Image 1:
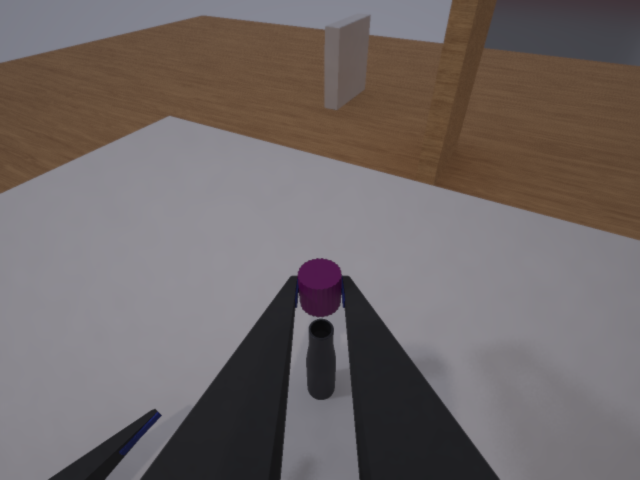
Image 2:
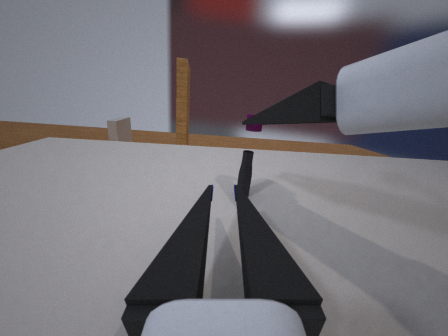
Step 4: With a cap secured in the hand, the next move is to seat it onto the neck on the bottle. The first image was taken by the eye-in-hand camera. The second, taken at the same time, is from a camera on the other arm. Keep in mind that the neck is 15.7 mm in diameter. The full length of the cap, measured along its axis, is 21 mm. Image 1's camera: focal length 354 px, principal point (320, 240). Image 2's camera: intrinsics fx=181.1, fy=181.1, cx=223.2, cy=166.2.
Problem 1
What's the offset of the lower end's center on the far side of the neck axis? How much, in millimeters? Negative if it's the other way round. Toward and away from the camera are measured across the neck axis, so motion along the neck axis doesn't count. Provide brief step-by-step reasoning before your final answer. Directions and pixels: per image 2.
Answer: Image 2: lower end at (253, 130), neck at (248, 151)
Image 1: lower end at (320, 300), neck at (321, 328)
Let g be the gap along the axis, d the offset away from image 2's camera, and s the offset to the right in image 2
s ≈ 2.7 mm
In image 2 it looks 30.2 mm out along the axis: 0.97 g + 0.25 d = 30.2
In image 1 it looks -0.4 mm across the axis (right is positive): 0.72 d + 0.69 s = -0.4
Solving: g = 31.9 mm, d = -3.1 mm
=> -3.1

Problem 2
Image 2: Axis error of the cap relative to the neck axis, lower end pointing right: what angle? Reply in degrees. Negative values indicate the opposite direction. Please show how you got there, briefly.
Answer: Lower end at (253, 130)
10 mm back along its center line: (254, 123)
If it were straight, that would be at (254, 123)
The difference has a component of 0.3 px left
At about 0.72 px/mm, that's 0.3 / 0.72 = 0.4 mm
Its back end leans asin(0.4 / 10) = 2° that way, so its lower end points right
=> 2

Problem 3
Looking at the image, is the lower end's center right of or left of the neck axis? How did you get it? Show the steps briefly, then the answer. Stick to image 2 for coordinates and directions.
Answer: Lower end at (253, 130), neck at (248, 151)
Gap along the axis ≈ 32.0 mm
Pushed straight on, it lands at (250, 152)
Its miss has a component of 1.8 px right
Scale that way ≈ 0.68 px/mm
Offset = 1.8 / 0.68 = 2.6 mm
=> Right
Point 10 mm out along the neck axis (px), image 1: (321, 319)
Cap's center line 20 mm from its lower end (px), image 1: (319, 274)
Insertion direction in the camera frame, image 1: [0.00, 0.75, 0.66]
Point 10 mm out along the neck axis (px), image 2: (249, 144)
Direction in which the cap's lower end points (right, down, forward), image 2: [-0.06, 0.94, 0.33]
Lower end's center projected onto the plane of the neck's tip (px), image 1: (320, 334)

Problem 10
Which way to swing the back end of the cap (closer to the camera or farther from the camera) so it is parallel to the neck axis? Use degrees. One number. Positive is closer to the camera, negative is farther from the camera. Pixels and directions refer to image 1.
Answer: 2

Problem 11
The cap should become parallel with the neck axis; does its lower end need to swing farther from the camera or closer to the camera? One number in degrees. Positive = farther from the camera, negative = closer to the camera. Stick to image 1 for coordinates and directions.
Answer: 2
